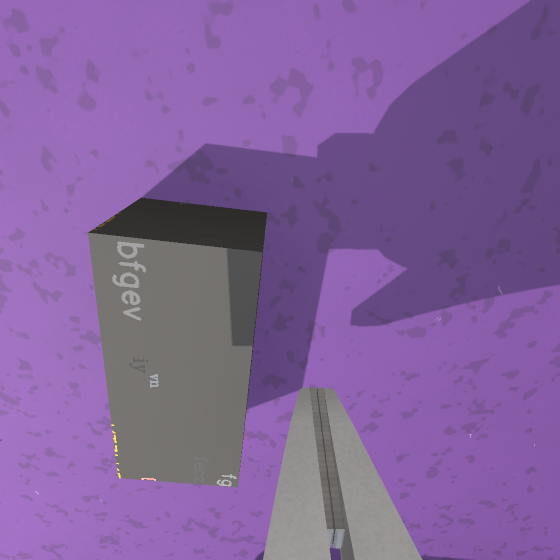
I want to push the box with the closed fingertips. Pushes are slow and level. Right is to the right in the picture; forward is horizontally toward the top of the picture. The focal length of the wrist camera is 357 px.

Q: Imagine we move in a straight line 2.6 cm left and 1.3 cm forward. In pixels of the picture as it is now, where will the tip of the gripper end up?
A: [210, 352]

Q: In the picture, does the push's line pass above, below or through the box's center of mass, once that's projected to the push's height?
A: Above it

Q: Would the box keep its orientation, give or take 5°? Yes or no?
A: No
